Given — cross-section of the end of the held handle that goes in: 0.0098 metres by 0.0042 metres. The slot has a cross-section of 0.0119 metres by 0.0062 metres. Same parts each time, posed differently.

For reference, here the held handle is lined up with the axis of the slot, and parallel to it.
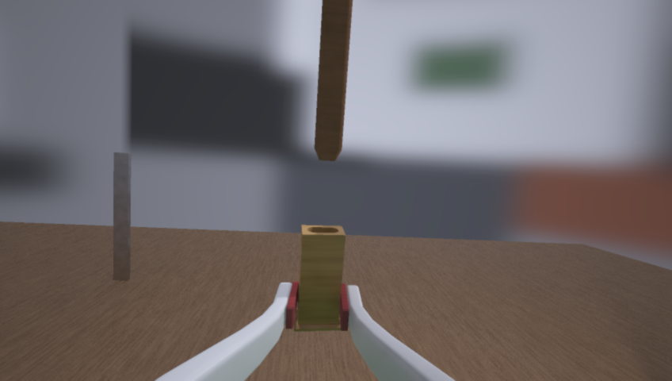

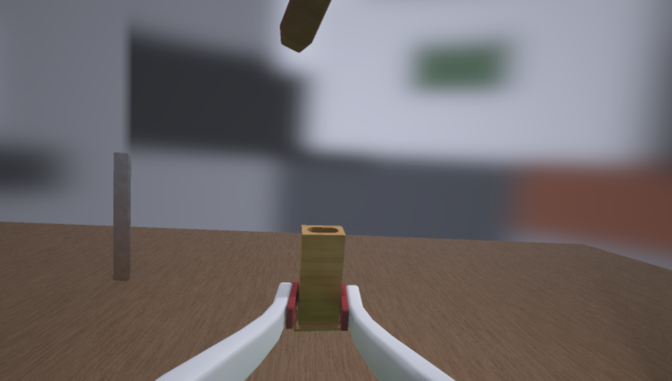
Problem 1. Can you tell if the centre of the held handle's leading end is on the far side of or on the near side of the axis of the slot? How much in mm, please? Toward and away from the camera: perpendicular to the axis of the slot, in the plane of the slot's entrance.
Near side, 14.3 mm
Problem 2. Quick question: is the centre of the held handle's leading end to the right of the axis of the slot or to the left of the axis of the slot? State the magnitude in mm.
Left, 13.4 mm
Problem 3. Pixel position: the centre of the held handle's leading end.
(290, 47)
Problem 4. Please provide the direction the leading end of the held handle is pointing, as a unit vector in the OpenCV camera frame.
[-0.47, 0.69, 0.54]
